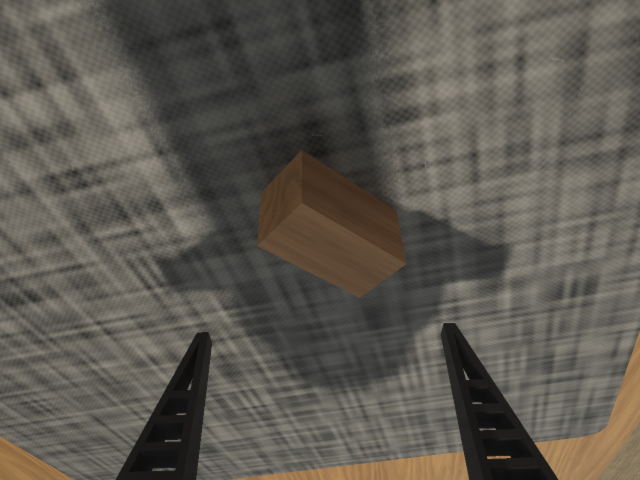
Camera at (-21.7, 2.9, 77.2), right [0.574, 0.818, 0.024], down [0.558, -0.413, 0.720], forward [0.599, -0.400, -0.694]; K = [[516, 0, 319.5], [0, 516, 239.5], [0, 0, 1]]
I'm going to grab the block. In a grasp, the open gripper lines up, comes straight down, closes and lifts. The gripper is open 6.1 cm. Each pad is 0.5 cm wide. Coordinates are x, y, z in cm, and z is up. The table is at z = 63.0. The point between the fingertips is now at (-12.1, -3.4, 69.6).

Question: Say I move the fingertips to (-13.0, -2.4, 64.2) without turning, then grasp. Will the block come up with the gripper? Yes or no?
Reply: No

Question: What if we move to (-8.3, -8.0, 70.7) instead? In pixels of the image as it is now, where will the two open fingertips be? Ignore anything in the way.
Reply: (184, 466) and (370, 459)

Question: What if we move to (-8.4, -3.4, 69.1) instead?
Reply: (294, 379) and (490, 372)
